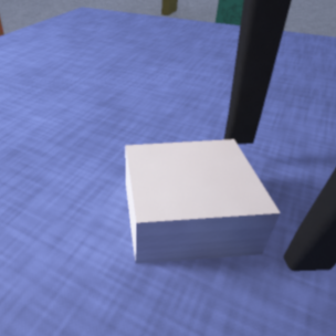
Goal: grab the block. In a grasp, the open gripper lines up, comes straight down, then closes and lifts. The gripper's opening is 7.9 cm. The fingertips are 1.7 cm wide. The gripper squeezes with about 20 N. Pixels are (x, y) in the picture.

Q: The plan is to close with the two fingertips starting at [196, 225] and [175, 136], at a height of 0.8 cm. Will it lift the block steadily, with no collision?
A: No.
